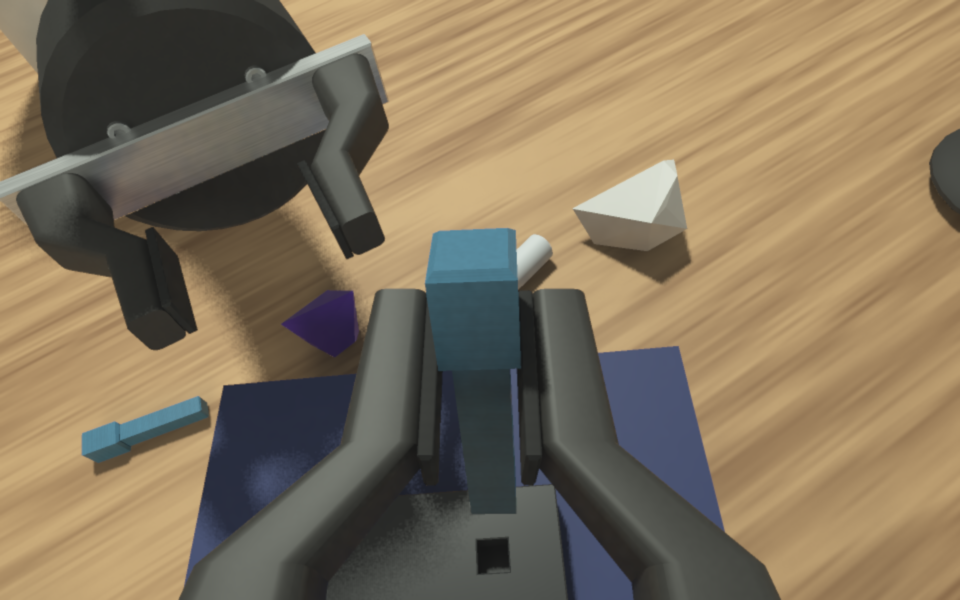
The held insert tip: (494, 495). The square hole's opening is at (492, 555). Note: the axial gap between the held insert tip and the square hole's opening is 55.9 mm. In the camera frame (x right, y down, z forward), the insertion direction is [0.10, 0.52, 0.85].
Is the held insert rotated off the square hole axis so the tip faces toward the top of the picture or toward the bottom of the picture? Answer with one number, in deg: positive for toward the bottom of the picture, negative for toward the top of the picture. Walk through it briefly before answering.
Tip at (494, 495)
50 mm back along its center line: (472, 252)
If it were straight, that would be at (453, 370)
The difference has a component of 129.4 px toward the top of the picture
At about 7.82 px/mm, that's 129.4 / 7.82 = 16.5 mm
Its rear end leans asin(16.5 / 50) = 19° that way, so its tip points toward the bottom of the picture
So: 19
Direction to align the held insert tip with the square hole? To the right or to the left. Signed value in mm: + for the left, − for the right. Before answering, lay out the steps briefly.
Tip at (494, 495), square hole at (492, 555)
Gap along the axis ≈ 55.9 mm
Pushed straight in, it lands at (512, 552)
Its miss has a component of 19.5 px to the right
Scale that way ≈ 4.0 px/mm
Offset = 19.5 / 4.0 = 4.9 mm
So: 4.9
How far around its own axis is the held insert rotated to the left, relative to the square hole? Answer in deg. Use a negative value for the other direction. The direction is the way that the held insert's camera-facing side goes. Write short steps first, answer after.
Across its tip, its midline runs from (475, 496) to (513, 495)
Matched to the square hole, that would run from (475, 497) to (513, 494)
So it's rolled about 2° to the left
So: 2
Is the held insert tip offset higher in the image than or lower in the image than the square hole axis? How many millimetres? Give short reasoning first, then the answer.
Tip at (494, 495), square hole at (492, 555)
Gap along the axis ≈ 55.9 mm
Pushed straight in, it lands at (512, 552)
Its miss has a component of 3.1 px toward the top of the picture
Scale that way ≈ 4.28 px/mm
Offset = 3.1 / 4.28 = 0.7 mm
So: higher, 0.7 mm
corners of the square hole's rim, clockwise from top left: (476, 540), (507, 537), (509, 571), (477, 573)
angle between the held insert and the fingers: 106°
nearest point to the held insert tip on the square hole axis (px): (465, 500)
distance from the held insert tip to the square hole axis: 4.9 mm
